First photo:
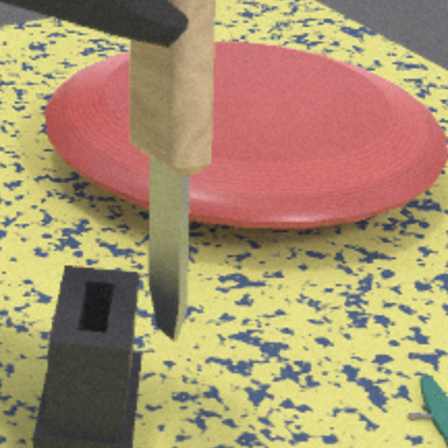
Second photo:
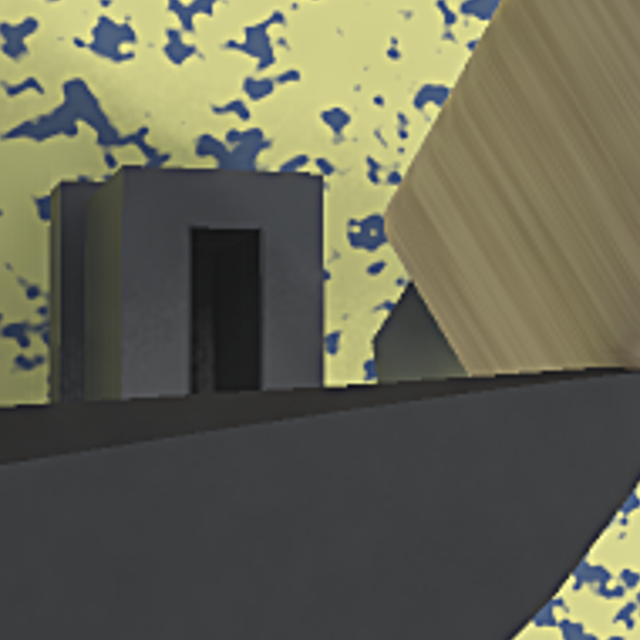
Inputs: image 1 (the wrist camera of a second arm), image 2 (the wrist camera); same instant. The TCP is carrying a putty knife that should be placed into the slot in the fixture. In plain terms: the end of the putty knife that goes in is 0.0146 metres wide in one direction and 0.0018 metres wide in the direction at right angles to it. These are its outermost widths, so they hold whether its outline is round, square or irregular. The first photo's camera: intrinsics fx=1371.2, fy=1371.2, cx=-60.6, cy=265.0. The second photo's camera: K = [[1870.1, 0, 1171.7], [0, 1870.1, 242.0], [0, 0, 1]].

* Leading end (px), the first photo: x=166, y=333
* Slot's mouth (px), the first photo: x=96, y=305
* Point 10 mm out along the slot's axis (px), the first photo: x=99, y=264
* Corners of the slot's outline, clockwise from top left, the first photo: x=86, y=280, x=113, y=283, x=105, y=332, x=77, y=329
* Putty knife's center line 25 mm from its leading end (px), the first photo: x=168, y=213
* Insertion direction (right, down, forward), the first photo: [0.00, 0.85, 0.53]
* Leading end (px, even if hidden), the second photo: x=406, y=428
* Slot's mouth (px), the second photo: x=226, y=332
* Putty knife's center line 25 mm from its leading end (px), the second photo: x=464, y=357
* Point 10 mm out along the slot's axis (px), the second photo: x=250, y=322
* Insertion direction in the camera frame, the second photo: [-0.60, 0.12, 0.79]
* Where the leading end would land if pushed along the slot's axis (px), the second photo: x=403, y=428
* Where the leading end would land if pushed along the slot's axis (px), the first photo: x=166, y=337
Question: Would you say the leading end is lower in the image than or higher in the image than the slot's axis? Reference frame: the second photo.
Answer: Lower
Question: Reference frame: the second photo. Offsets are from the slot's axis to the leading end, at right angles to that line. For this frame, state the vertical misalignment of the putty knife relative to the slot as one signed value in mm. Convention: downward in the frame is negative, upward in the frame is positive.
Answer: -8 mm
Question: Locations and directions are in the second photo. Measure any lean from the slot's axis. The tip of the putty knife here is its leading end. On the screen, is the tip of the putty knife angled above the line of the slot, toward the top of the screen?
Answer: No
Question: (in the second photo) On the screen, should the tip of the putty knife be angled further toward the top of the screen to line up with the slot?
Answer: Yes
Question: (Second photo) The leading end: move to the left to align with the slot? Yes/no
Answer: Yes
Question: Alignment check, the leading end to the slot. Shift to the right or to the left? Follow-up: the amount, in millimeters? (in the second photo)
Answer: Left, 15 mm
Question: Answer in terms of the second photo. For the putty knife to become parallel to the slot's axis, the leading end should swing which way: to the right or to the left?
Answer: Left
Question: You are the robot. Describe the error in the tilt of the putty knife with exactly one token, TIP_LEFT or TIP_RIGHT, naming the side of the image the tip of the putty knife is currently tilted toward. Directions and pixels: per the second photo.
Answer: TIP_RIGHT
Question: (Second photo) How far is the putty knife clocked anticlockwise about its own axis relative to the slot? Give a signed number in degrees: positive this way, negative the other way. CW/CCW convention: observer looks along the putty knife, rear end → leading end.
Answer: 26
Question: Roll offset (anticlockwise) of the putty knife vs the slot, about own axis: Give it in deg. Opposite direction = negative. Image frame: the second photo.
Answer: 26
